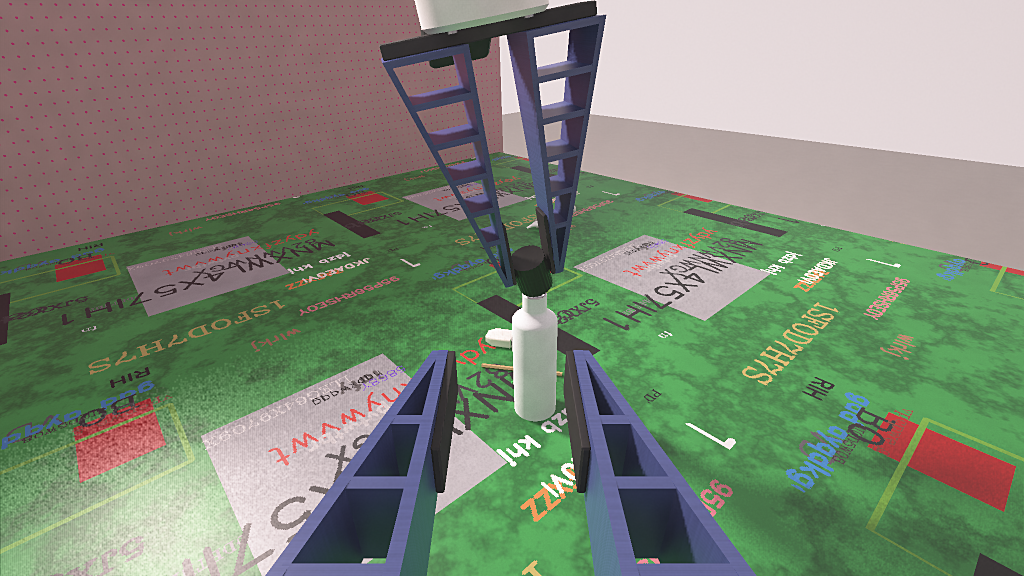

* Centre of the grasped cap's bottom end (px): (535, 284)
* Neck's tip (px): (534, 293)
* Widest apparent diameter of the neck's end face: 25 px
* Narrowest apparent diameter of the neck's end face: 12 px
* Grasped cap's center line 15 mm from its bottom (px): (529, 266)
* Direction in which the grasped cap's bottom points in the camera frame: [0.27, 0.65, 0.71]
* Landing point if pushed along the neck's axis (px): (535, 294)
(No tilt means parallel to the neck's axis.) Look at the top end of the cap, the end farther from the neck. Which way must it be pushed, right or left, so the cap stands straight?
Right
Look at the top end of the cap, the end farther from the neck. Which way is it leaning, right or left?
Left
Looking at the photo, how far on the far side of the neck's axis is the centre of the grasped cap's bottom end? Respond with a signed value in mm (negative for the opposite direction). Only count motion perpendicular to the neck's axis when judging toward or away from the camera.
-1.4
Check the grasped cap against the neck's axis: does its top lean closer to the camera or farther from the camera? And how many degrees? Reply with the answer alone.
19.6° closer
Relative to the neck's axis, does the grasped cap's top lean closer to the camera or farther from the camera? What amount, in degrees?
19.6° closer
